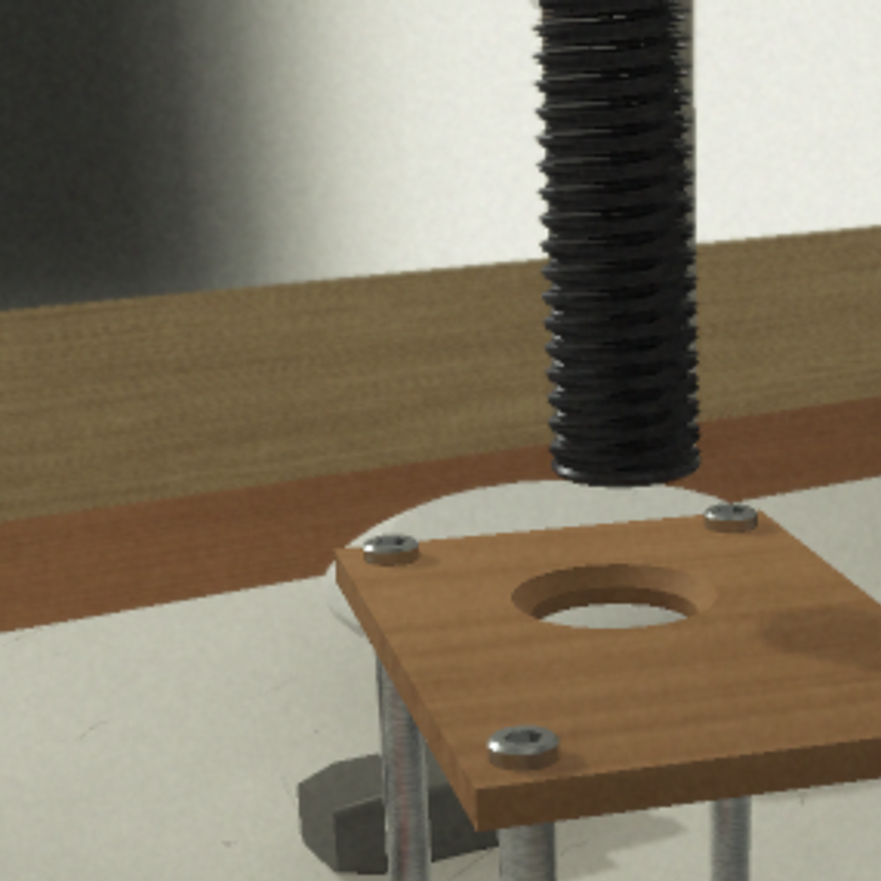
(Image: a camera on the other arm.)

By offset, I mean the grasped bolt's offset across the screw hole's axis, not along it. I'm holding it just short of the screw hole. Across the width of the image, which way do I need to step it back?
To the left.
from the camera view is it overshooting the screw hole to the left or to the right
to the right
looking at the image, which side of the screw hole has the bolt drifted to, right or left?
right
